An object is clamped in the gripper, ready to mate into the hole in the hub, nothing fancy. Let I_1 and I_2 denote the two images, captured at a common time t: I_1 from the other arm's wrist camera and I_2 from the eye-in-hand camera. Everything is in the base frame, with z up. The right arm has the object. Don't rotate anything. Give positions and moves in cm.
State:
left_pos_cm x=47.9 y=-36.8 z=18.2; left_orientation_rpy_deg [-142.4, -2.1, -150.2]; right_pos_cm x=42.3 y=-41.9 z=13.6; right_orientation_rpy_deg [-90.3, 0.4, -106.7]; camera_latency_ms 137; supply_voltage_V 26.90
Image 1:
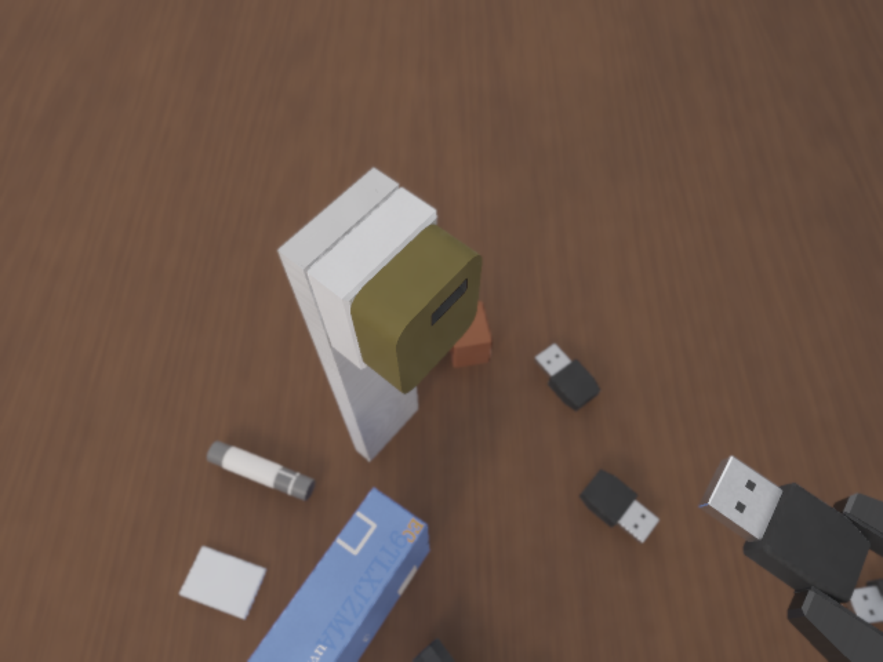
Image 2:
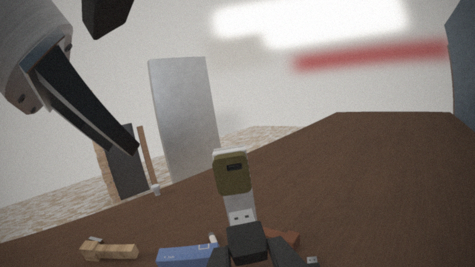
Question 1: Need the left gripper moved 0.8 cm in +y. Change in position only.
x=0.0 y=0.8 z=0.0
